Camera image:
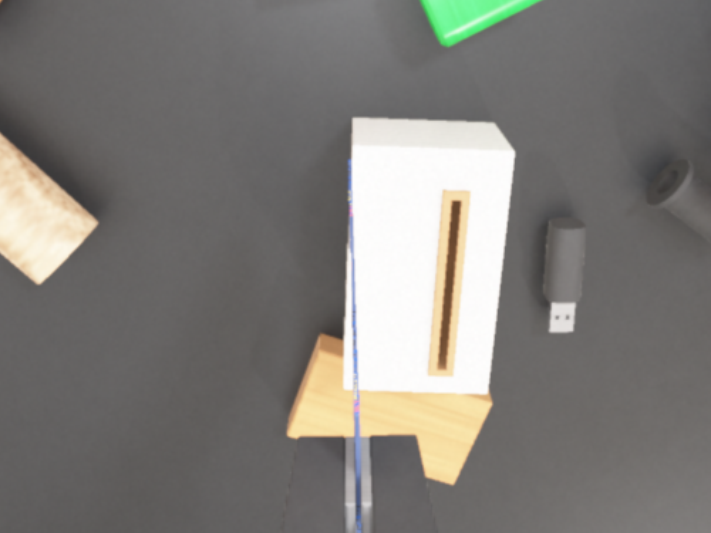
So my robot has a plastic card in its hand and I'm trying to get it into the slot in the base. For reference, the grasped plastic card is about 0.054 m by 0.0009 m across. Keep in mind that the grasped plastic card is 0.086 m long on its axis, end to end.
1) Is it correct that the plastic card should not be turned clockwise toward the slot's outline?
No
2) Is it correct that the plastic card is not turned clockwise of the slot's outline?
Yes
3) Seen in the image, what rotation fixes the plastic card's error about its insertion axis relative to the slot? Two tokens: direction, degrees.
clockwise 3
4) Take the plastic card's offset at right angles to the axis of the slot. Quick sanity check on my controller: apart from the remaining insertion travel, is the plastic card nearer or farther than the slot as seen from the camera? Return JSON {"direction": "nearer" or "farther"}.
{"direction": "nearer"}
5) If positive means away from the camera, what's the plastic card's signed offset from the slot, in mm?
-27.3 mm
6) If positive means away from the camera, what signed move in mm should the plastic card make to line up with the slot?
+27.3 mm
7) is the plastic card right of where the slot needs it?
no
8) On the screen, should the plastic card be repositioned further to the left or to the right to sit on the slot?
It should be repositioned further to the right.
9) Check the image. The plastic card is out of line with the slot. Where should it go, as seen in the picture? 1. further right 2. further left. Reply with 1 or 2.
1
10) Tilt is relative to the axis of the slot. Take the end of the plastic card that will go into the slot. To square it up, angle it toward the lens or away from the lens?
Away from the lens
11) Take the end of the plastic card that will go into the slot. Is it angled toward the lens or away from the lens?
Toward the lens
